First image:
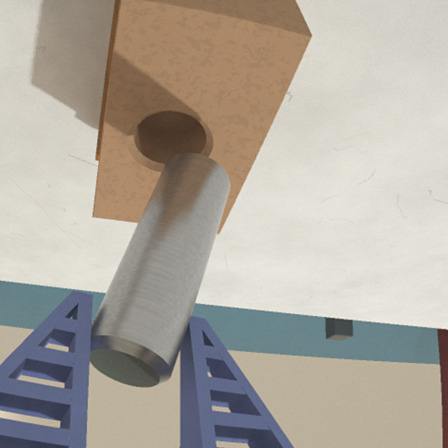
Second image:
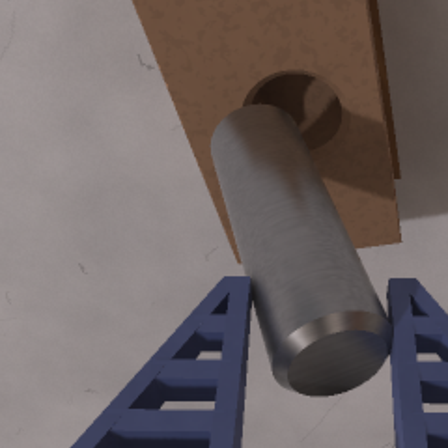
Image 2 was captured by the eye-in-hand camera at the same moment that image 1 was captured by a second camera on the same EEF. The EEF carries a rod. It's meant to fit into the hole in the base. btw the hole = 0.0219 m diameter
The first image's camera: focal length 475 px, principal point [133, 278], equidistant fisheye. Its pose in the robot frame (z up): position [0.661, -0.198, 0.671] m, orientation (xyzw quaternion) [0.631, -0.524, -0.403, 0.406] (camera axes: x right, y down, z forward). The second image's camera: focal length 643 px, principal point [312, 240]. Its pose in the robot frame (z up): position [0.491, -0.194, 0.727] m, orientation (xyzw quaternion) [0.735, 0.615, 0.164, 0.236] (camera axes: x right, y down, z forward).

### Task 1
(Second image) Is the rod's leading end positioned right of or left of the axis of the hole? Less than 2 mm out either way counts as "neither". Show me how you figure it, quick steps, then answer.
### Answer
Tip at [253, 139], hole at [296, 119]
Gap along the axis ≈ 9.5 mm
Pushed straight in, it lands at [257, 116]
Its miss has a component of 39.2 px left
Scale that way ≈ 4.25 px/mm
Offset = 39.2 / 4.25 = 9.2 mm
Answer: left
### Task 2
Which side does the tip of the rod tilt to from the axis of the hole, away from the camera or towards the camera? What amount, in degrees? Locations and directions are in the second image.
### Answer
3 deg away
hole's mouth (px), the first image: [170, 143]
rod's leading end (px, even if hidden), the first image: [197, 176]
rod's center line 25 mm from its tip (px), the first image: [174, 237]
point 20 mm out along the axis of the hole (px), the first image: [169, 193]
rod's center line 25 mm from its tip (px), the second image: [279, 208]
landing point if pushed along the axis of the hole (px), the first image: [196, 154]
